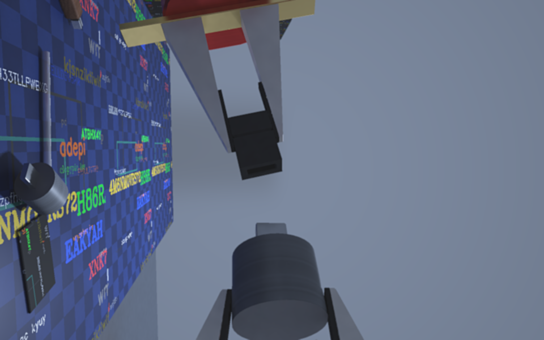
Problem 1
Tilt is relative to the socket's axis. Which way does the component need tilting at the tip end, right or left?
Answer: Left
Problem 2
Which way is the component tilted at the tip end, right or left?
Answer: Right
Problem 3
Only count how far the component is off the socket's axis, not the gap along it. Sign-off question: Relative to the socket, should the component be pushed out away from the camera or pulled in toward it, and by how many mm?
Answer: In toward the camera, 4 mm
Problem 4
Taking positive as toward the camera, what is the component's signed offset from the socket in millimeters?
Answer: -4 mm
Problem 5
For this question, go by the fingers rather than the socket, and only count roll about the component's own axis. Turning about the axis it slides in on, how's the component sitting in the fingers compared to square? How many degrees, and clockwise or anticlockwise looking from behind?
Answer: 8 degrees clockwise
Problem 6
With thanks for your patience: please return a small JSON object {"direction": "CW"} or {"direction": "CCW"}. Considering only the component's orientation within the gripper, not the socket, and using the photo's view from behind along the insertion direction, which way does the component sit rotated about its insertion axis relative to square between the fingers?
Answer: {"direction": "CW"}
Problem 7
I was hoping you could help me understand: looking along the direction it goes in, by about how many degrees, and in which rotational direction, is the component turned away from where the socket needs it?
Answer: 11° clockwise
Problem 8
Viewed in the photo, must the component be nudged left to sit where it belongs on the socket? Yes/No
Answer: No
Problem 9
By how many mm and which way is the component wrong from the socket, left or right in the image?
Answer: 3 mm left
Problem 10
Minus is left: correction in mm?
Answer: 3 mm
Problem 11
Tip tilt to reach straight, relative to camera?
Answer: 18° toward the camera.
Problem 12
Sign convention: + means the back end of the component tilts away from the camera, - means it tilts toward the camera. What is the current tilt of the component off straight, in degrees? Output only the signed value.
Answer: -18
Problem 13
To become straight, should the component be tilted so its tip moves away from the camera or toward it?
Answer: It should be tilted so its tip moves toward the camera.
